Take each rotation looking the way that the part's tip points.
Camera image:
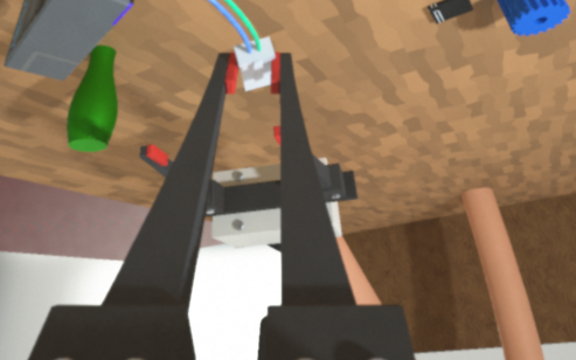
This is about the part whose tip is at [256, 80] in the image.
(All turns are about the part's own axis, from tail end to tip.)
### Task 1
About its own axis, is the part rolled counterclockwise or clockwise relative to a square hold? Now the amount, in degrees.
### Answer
counterclockwise, 17°
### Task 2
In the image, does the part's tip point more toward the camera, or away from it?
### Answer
away
